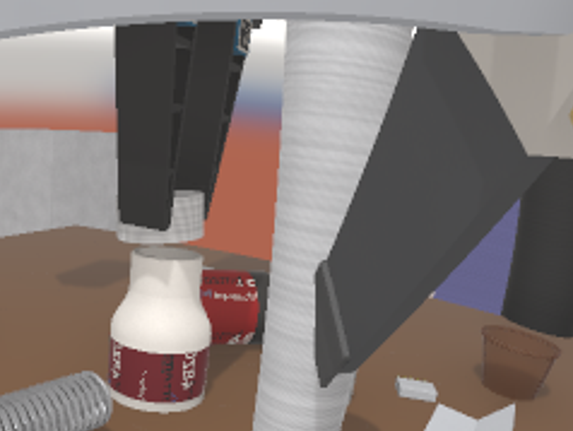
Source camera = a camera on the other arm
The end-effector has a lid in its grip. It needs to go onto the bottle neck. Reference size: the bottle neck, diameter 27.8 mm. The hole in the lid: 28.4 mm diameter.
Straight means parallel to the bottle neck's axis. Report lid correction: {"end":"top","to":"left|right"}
{"end":"top","to":"right"}
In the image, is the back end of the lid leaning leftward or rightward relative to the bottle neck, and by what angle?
Leftward, 6.6°
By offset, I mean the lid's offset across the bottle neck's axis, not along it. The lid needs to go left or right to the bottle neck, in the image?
Right
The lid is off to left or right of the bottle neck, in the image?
Left
